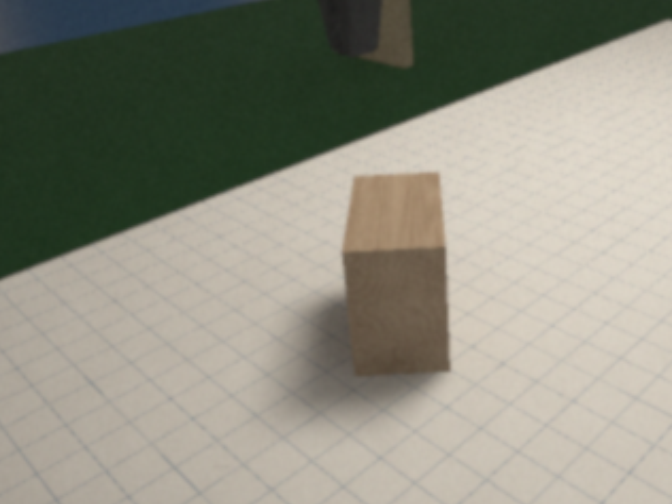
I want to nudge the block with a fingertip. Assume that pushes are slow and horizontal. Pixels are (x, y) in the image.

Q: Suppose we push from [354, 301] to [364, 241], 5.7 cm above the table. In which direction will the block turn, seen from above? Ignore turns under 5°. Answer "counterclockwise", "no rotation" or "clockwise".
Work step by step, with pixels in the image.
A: In the image, it goes mostly up.
The center of mass is at [399, 268]. Projected to the push's height, it's at [396, 222].
The push's line passes left of the center of mass.
Pushing up, left of the center of mass, turns it clockwise.
Answer: clockwise
